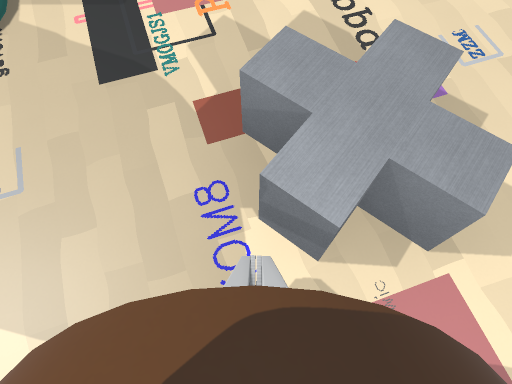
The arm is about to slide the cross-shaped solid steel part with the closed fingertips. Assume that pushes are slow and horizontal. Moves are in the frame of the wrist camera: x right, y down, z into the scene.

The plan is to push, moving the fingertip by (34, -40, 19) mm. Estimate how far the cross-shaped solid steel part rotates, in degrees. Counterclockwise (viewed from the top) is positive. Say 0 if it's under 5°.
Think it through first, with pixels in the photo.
The push goes from (256, 266) to (358, 133).
In the photo, it goes mostly up.
The center of mass is at (356, 138). Projected to the push's height, it's at (359, 133).
The push's line passes through the center of mass.
Pushing up, through the center of mass, slides it with almost no turn.
Answer: 0
